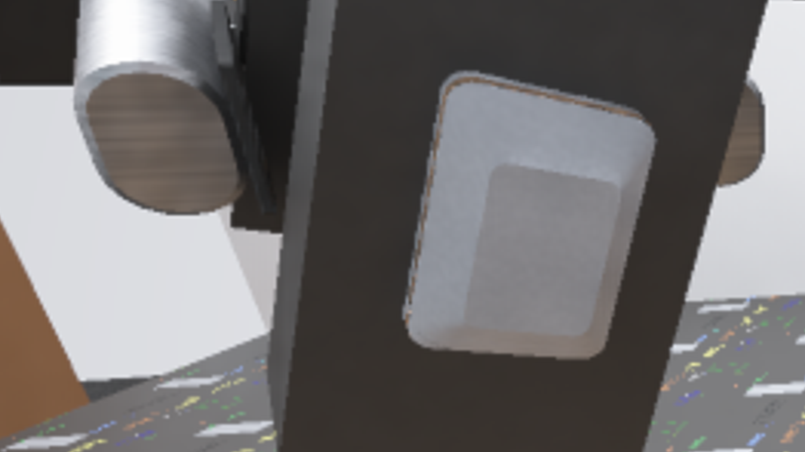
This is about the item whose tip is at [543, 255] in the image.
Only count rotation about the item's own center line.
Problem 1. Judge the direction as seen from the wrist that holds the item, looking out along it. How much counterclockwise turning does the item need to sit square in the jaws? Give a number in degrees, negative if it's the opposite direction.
-16
